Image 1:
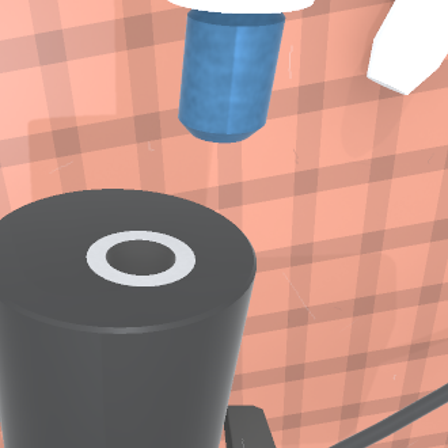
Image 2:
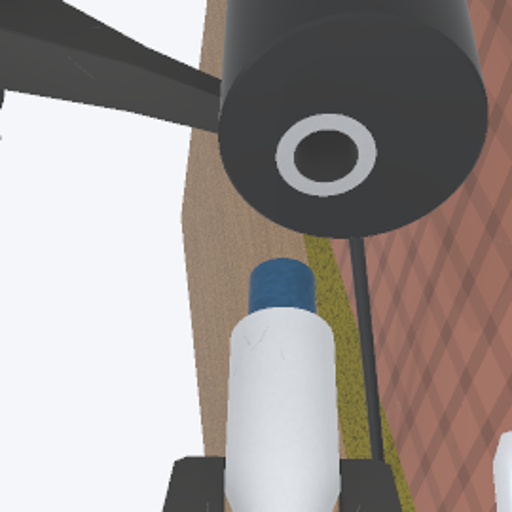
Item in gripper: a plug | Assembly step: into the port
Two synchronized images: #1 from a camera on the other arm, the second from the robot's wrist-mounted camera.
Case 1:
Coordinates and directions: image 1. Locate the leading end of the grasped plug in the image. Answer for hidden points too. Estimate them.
[219, 131]

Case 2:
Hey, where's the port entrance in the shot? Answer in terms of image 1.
[140, 257]

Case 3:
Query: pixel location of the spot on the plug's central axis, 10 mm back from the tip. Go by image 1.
[232, 40]

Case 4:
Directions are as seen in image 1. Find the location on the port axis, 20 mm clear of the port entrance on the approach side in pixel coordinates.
[148, 121]

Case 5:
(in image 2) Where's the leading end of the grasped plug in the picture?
[282, 274]

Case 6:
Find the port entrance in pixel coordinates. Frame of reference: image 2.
[325, 156]

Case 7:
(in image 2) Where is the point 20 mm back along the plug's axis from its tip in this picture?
[282, 372]

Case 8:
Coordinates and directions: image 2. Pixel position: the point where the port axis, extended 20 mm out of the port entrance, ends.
[329, 241]

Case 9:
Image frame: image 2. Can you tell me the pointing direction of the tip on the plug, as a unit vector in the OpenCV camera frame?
[0.02, -0.84, 0.54]

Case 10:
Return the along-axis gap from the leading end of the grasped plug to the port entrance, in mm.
20.5

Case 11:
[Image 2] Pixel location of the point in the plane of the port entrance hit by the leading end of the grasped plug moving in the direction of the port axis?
[282, 188]

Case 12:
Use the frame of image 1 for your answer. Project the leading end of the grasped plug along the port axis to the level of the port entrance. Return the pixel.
[199, 275]

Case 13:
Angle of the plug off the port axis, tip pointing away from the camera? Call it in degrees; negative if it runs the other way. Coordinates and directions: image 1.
0.0

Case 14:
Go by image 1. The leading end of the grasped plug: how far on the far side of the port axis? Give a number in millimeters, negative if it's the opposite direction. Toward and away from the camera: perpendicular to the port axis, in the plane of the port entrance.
-4.0

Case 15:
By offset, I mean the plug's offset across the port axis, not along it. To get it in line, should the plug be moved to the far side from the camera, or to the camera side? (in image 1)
To the far side from the camera, 4.0 mm.

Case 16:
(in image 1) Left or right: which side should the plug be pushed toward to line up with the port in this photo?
left

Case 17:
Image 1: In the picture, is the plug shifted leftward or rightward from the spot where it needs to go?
It's shifted rightward.
